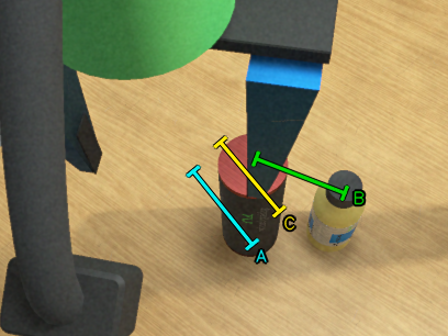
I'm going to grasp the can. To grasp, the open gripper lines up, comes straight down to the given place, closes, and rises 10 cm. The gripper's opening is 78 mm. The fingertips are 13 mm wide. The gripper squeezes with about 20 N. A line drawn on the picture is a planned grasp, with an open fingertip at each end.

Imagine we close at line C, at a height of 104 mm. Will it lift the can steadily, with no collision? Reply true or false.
true
